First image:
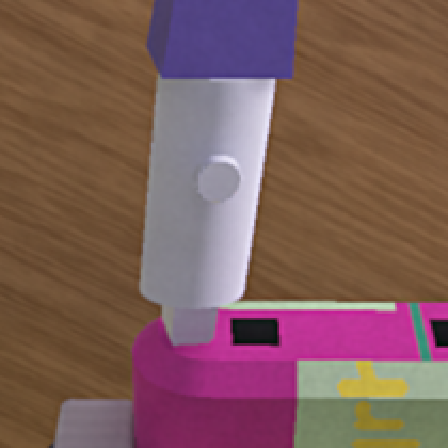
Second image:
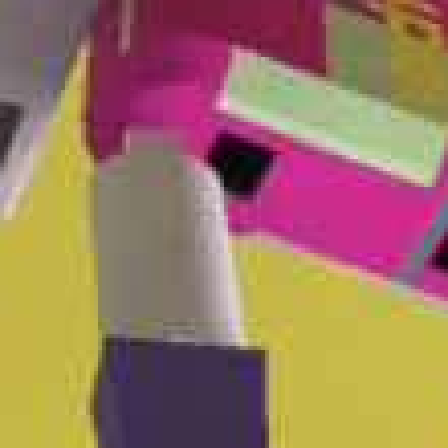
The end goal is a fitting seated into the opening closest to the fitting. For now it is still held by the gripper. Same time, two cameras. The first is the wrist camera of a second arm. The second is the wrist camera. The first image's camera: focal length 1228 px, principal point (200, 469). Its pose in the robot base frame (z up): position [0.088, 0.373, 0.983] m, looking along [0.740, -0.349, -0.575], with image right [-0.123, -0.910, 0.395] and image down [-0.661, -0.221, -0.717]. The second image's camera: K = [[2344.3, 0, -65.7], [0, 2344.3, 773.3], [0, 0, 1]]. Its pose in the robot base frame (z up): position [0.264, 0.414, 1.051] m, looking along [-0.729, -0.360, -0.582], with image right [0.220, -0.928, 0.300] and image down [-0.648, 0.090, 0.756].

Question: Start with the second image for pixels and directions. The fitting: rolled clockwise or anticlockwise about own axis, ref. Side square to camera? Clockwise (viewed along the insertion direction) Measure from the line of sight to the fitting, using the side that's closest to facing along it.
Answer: Clockwise
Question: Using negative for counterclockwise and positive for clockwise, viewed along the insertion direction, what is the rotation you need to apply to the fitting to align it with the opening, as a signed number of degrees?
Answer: +13°
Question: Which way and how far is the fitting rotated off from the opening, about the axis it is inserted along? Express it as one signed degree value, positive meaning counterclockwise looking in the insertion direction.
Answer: +13°
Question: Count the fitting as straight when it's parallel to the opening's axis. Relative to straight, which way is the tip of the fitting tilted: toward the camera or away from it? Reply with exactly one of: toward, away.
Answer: toward
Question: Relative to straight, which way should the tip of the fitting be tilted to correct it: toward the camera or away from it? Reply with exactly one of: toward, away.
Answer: away
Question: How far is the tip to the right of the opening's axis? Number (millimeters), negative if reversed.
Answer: -6.0
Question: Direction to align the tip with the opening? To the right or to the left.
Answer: Right
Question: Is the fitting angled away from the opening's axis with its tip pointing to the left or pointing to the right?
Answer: Left
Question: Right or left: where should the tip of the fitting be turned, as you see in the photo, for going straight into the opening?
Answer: right
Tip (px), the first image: (186, 334)
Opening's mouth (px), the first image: (255, 331)
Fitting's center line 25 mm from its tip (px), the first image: (218, 62)
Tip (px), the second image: (148, 148)
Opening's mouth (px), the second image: (235, 165)
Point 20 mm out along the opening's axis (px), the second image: (236, 340)
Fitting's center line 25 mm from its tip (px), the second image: (176, 378)
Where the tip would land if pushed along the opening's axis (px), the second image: (148, 145)
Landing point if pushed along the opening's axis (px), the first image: (186, 336)
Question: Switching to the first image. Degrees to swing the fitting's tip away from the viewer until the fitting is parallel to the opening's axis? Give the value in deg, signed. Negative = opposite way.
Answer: 1
